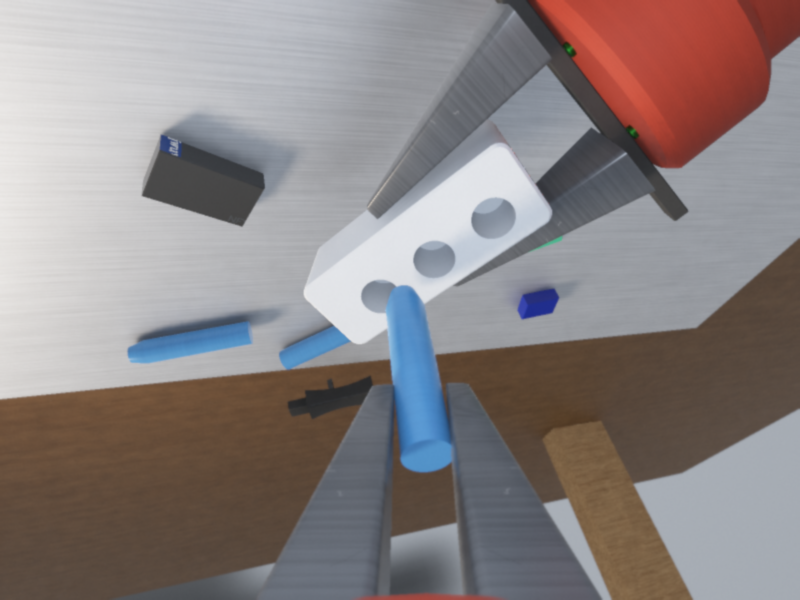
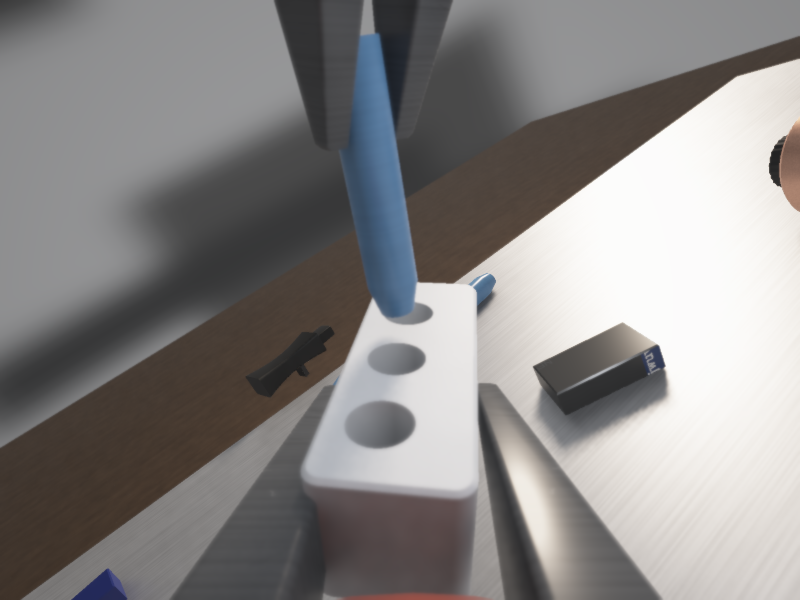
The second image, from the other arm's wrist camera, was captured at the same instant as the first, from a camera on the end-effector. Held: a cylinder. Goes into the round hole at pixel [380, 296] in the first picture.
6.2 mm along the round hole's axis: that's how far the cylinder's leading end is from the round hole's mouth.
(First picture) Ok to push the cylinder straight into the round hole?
No. Tilt the cylinder's tail end 6.2° to the left and 4.9° toward the viewer, pivoting on its tip. Shift the cylinder 8.5 mm to the left and 5.1 mm away from the viewer. Then slide it straight in.
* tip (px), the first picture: (403, 295)
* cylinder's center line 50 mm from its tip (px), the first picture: (418, 398)
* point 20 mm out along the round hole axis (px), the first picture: (378, 326)
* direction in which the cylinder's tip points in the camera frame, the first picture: [-0.09, -0.62, 0.78]
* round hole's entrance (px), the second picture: (408, 312)
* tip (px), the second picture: (397, 309)
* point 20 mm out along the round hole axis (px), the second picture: (407, 253)
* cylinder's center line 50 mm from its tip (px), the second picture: (364, 130)
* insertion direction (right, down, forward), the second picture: [0.02, 0.89, 0.46]
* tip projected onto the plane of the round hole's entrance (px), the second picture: (397, 327)
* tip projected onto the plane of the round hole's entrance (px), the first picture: (403, 287)
